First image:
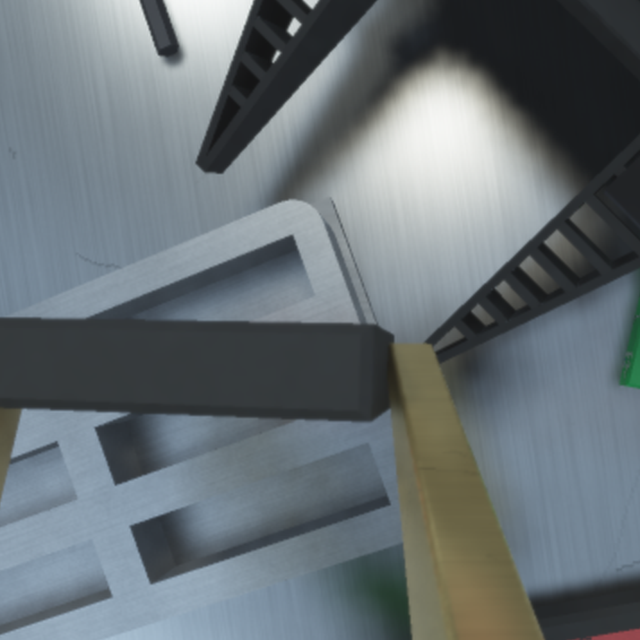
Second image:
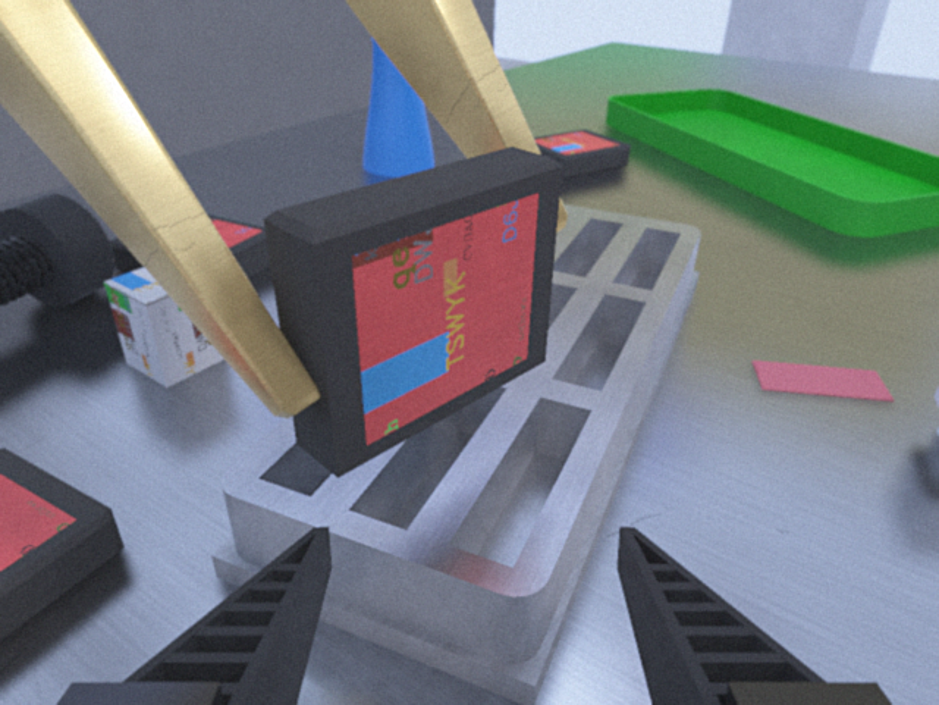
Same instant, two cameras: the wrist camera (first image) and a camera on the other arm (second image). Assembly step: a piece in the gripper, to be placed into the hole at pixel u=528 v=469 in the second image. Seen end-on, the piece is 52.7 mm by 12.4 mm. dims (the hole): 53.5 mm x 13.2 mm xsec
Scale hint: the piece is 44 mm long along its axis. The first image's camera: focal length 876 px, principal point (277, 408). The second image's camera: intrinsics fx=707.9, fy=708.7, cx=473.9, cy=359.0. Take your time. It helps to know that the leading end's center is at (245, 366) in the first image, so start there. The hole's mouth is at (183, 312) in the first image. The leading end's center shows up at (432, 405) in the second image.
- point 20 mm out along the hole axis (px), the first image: (151, 306)
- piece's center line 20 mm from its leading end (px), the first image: (216, 367)
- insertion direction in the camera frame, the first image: [0.19, -0.05, 0.98]
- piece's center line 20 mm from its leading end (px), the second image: (430, 314)
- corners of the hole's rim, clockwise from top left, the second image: (540, 397), (592, 410), (513, 567), (447, 544)
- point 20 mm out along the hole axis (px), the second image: (534, 393)
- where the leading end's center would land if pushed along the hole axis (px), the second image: (433, 484)
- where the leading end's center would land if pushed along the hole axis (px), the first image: (268, 366)
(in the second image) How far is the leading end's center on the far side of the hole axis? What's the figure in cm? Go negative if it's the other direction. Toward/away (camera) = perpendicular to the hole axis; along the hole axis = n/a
-0.6
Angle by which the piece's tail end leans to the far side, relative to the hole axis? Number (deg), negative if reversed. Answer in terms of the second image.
0
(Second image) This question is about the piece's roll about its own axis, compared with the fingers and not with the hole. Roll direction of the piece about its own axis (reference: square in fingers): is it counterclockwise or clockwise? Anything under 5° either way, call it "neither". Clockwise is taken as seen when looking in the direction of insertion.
neither
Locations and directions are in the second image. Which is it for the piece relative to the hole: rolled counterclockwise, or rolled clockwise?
clockwise
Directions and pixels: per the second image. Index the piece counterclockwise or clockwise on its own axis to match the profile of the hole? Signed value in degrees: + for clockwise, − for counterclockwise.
-22
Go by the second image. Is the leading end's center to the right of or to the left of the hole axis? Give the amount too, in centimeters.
2.0 cm left
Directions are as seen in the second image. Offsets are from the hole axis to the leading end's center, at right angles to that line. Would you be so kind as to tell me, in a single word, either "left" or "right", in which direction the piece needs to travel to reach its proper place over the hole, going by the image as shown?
right
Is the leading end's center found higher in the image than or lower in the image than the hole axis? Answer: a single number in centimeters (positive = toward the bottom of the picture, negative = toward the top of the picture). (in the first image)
1.1
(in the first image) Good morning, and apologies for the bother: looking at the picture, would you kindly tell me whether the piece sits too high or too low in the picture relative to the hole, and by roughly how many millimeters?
Too low, by 11 mm
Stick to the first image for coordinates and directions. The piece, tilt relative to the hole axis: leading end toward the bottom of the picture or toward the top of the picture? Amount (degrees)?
0°
